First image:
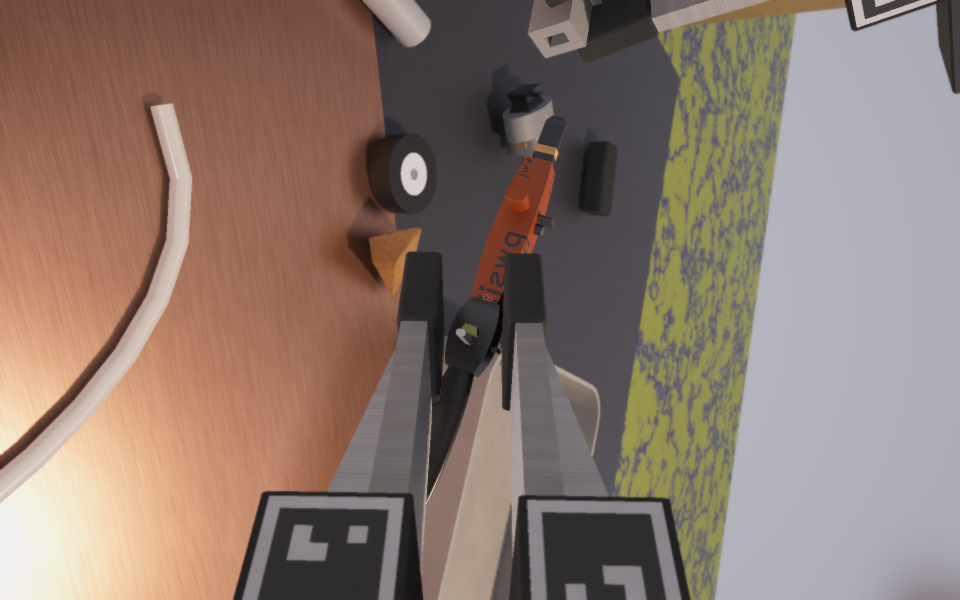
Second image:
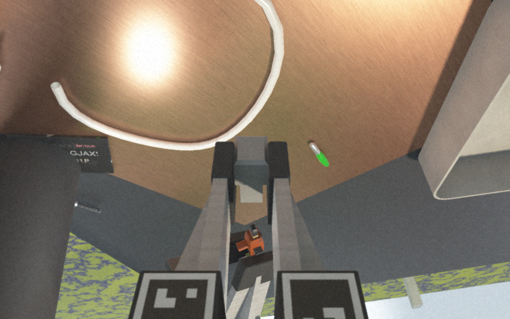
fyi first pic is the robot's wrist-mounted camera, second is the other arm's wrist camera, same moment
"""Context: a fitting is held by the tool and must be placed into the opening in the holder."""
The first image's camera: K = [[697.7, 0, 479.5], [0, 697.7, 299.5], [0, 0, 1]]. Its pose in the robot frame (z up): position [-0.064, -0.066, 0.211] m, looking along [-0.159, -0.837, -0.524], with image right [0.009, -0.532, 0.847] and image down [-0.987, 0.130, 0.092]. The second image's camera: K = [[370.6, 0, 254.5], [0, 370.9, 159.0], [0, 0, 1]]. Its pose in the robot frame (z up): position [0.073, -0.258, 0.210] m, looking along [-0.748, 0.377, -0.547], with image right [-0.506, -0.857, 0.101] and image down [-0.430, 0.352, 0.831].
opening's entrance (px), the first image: (556, 39)
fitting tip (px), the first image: (559, 118)
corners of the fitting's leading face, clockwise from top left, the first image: (552, 115), (564, 117), (565, 121), (553, 119)
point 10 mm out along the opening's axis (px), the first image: (550, 78)
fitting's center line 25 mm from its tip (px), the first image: (514, 233)
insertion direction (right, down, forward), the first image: [0.18, -0.92, 0.36]
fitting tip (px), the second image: (253, 227)
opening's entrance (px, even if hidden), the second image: (251, 191)
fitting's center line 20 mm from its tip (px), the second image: (254, 240)
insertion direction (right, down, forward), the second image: [0.00, -0.65, -0.76]
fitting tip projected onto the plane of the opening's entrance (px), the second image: (253, 198)
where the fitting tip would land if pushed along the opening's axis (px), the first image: (572, 37)

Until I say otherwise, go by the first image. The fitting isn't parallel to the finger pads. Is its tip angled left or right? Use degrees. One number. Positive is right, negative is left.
+20

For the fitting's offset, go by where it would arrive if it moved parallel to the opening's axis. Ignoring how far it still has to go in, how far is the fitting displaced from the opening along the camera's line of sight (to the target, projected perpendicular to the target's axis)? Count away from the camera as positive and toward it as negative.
-1 mm

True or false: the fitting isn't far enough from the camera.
True

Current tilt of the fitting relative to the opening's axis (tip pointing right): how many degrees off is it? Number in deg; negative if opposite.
+11

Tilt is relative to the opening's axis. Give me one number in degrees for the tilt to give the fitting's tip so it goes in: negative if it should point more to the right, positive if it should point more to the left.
+11°

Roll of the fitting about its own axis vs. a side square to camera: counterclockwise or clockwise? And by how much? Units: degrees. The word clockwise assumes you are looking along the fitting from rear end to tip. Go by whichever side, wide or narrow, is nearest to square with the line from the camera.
17° counterclockwise

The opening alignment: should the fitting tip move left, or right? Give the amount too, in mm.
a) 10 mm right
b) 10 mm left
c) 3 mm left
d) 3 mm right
c

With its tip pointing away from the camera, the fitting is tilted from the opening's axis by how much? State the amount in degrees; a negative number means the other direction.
-8

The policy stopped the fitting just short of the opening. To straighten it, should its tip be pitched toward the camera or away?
Its tip should be pitched away from the camera.

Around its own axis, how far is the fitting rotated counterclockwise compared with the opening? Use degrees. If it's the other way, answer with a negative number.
-23

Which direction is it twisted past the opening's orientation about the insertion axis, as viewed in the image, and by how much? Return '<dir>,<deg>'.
clockwise,23

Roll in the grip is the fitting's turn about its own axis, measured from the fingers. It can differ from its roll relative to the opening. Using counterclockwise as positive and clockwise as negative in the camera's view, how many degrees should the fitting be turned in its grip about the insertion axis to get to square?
-13°

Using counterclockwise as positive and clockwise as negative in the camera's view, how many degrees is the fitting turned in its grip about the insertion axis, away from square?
+13°

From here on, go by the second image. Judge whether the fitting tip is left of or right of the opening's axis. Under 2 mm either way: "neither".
neither

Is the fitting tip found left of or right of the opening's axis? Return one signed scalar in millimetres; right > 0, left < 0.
+1
